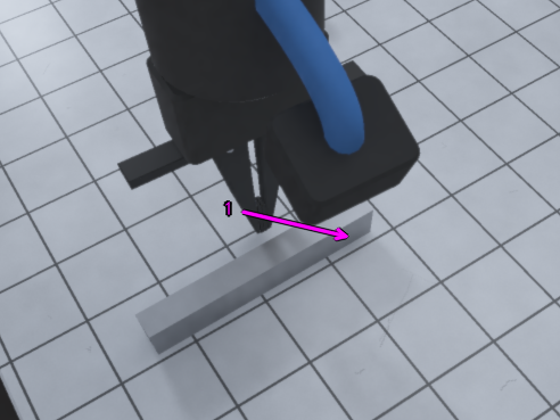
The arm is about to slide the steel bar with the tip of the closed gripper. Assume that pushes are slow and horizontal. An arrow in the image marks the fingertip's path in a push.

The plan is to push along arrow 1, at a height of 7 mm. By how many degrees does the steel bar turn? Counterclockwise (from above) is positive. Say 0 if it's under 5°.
-12
